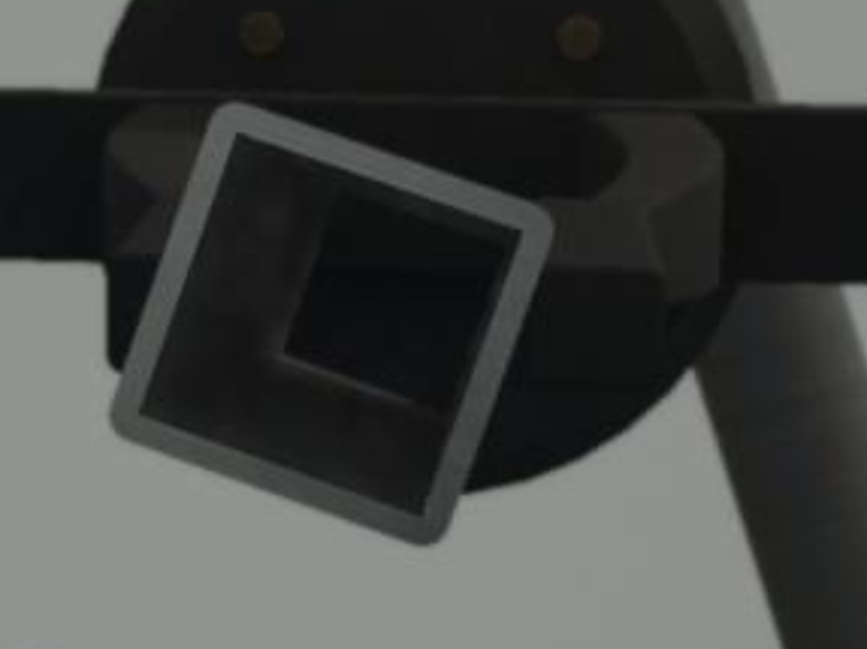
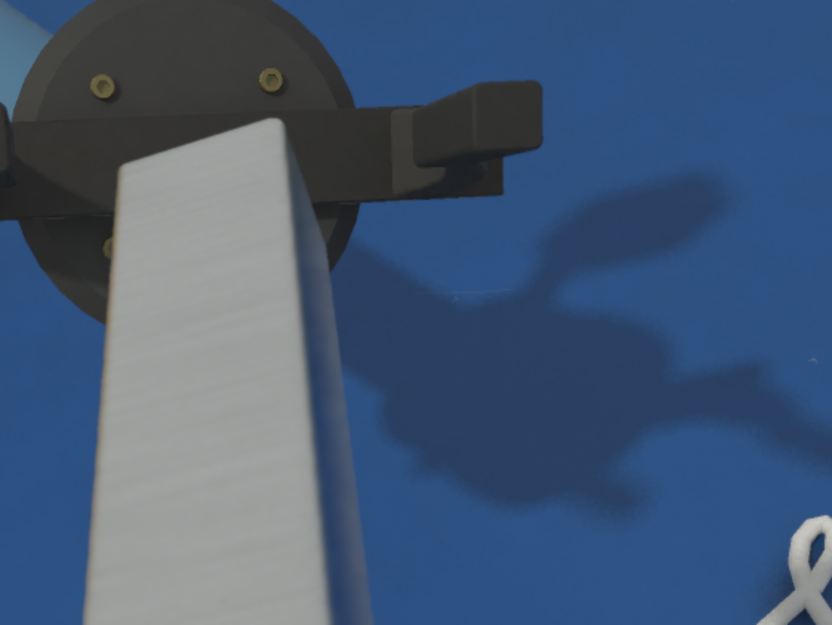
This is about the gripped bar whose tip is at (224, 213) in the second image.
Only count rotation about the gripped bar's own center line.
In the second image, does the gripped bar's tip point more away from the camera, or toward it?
away

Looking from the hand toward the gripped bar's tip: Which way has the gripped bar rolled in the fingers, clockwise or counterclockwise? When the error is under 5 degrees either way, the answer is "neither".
counterclockwise
